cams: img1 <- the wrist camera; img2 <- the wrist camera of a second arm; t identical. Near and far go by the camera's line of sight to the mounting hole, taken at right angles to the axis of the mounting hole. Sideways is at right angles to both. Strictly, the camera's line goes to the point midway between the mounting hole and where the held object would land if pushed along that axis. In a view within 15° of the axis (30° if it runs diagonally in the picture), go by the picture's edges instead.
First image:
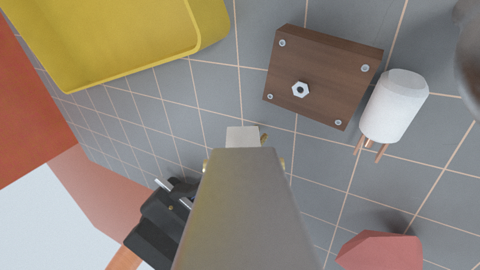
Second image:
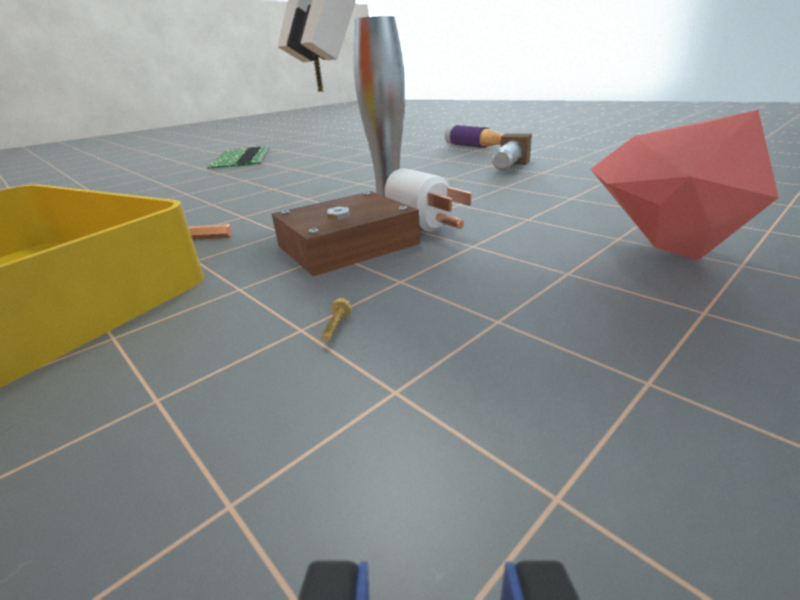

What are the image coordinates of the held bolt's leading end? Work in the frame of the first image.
(265, 135)

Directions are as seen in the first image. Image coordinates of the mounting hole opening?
(299, 90)

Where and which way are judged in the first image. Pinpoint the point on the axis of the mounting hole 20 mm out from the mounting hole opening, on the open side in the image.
(288, 105)

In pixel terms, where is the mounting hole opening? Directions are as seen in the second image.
(337, 210)

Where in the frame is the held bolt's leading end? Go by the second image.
(320, 91)

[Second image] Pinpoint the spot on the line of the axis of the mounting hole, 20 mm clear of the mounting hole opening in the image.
(331, 166)

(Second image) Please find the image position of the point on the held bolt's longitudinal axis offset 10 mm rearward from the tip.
(317, 64)

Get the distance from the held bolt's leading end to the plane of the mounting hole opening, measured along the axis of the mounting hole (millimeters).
50

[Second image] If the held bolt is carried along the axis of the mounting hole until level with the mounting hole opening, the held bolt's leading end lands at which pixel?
(337, 210)

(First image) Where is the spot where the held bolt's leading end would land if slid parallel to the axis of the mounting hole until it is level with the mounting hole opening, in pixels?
(299, 90)

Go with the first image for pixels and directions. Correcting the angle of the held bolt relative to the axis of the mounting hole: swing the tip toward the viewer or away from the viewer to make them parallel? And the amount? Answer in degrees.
Can't tell exactly from this view: probably between 16° toward and 16° away. A closer look or another angle would help.
